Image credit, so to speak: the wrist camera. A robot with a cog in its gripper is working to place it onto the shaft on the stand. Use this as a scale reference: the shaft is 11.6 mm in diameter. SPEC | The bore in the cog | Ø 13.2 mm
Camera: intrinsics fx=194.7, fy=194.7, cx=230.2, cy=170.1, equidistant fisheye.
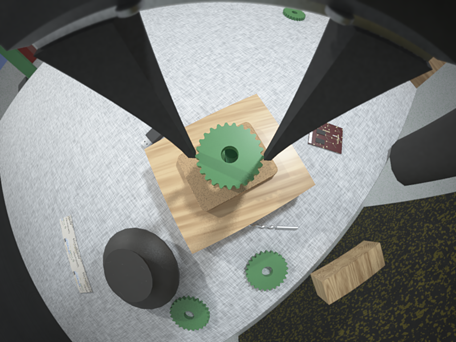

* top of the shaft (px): (231,151)
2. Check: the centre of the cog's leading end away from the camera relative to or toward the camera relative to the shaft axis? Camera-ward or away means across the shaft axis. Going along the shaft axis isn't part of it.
toward
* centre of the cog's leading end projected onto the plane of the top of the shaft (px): (229,158)
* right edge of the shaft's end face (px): (238,151)
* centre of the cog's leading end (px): (229,157)
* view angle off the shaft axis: 19°
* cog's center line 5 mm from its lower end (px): (229,155)
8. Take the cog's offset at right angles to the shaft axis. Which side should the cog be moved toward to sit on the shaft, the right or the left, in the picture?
right
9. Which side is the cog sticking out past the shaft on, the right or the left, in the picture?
left
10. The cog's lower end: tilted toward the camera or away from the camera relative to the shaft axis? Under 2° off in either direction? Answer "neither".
away
